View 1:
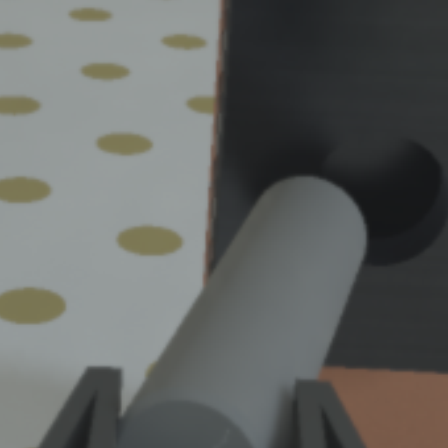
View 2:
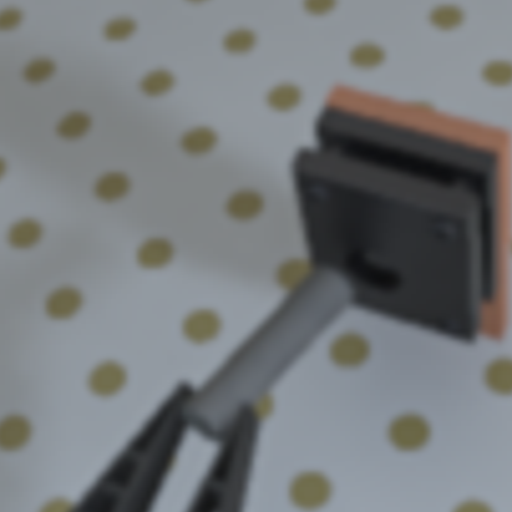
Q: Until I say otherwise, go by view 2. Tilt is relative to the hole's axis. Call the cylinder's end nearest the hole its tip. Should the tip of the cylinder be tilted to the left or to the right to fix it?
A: The tip should be tilted to the left.
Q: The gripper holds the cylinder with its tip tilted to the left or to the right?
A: The tip is tilted to the right.
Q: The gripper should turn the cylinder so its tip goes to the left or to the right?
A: So the tip goes to the left.
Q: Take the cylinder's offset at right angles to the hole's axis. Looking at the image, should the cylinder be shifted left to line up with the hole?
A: No
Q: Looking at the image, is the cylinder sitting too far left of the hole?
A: Yes
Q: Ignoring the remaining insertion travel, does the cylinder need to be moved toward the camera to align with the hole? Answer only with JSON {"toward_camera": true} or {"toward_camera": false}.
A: {"toward_camera": true}
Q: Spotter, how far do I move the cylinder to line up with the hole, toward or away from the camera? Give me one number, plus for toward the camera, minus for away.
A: +4 mm
